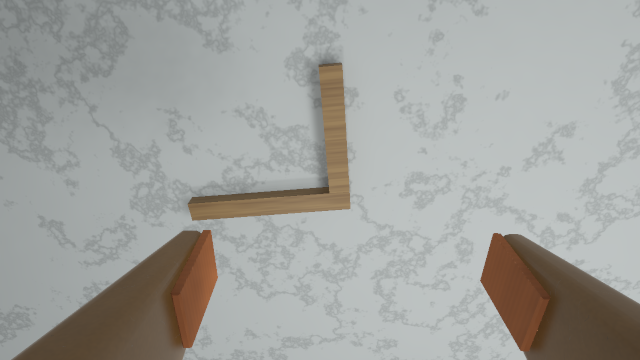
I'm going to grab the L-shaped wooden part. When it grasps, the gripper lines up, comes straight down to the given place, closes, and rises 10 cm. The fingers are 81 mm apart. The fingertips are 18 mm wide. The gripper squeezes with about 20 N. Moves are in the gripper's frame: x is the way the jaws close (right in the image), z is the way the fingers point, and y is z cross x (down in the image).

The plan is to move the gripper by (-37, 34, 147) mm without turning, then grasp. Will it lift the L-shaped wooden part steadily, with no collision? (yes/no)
no
